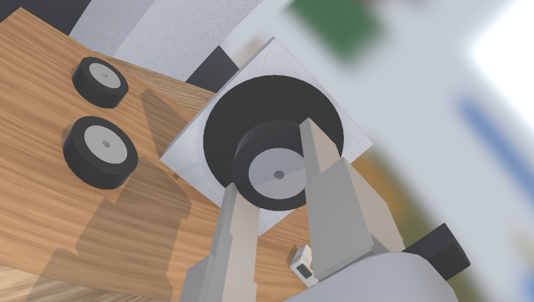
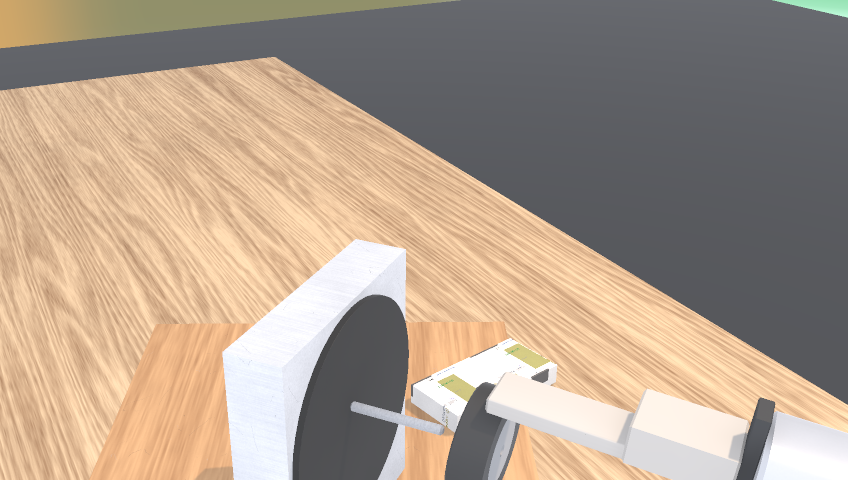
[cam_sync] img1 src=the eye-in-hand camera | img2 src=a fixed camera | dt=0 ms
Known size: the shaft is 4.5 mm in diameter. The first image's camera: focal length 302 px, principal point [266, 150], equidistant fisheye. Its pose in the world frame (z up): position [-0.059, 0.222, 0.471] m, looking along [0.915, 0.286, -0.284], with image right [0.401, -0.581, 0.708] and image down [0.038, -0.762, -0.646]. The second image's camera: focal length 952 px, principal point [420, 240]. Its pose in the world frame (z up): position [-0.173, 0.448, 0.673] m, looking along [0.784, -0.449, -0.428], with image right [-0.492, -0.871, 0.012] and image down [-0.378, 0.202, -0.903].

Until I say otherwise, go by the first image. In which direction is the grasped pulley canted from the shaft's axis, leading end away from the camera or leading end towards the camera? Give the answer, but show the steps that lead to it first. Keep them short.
Leading end at [279, 159]
10 mm back along its center line: [279, 169]
If it were straight, that would be at [280, 168]
The difference has a component of 0.8 px away from the camera
At about 1.58 px/mm, that's 0.8 / 1.58 = 0.5 mm
Its rear end leans asin(0.5 / 10) = 3° that way, so its leading end points towards the camera
Final answer: Towards
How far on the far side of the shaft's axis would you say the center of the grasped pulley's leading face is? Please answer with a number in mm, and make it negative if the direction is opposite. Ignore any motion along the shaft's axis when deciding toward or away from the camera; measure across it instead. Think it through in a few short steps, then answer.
The first image: leading end at [279, 159], shaft at [279, 158]
The second image: leading end at [467, 438], shaft at [443, 430]
Let g be the gap along the axis, d the offset away from the first image's camera, and s the offset to the right in the first image
s ≈ -0.1 mm
In the first image it looks 0.6 mm out along the axis: 0.46 g + 0.89 d = 0.6
In the second image it looks 10.5 mm out along the axis: 0.96 g + 0.29 d - 0.01 s = 10.5
Solving: g = 12.7 mm, d = -5.9 mm
Final answer: -5.9
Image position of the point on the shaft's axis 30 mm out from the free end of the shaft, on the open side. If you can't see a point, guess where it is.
[282, 183]
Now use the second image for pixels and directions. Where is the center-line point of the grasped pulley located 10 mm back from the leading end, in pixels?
[488, 445]
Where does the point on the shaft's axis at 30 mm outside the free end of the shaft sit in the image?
[508, 448]
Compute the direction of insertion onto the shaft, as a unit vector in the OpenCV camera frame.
[-0.92, -0.18, 0.36]
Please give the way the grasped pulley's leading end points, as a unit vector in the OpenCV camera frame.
[-0.91, -0.26, 0.32]
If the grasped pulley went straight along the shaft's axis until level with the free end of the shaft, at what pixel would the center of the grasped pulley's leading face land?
[439, 430]
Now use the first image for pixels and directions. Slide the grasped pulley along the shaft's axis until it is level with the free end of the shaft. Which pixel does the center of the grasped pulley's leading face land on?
[277, 150]
